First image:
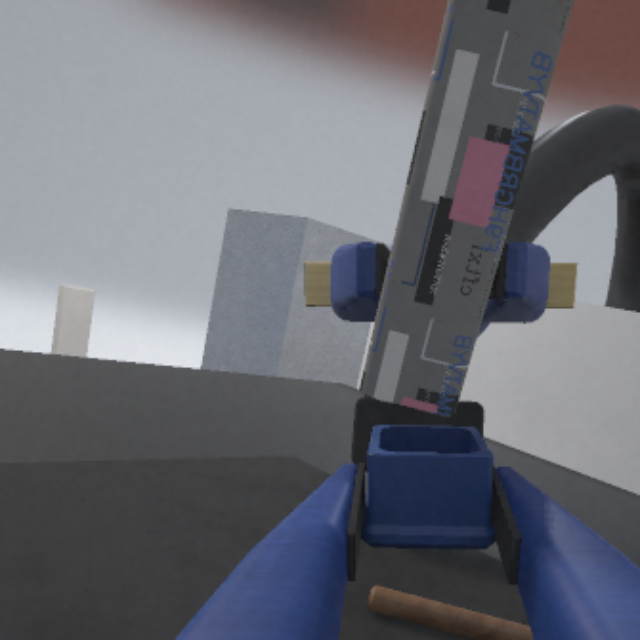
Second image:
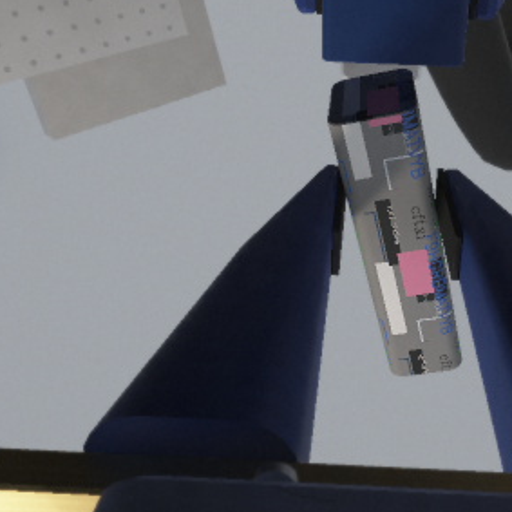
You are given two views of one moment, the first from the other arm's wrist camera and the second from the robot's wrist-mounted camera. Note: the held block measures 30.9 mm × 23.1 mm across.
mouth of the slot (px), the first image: [427, 438]
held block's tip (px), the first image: [409, 390]
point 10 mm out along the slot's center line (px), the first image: [428, 401]
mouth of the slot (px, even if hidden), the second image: [393, 47]
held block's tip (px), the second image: [371, 94]
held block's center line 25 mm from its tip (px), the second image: [388, 174]
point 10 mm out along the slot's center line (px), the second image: [391, 88]
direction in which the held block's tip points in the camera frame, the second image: [-0.21, -0.86, -0.47]
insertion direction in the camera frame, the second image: [0.02, -0.93, -0.37]
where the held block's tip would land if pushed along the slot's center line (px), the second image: [373, 40]
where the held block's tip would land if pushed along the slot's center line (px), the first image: [408, 445]
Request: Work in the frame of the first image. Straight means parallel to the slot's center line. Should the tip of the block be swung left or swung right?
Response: It should be swung right.
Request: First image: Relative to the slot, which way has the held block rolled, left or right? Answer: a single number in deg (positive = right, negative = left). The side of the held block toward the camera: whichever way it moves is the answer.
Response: -3
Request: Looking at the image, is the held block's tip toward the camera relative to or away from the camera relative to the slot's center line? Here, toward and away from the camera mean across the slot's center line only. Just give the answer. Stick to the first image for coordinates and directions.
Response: toward
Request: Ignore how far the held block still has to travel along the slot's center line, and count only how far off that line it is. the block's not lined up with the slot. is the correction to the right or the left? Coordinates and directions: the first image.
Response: to the right
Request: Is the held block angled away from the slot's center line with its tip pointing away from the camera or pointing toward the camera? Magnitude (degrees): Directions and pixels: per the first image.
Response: 7° away
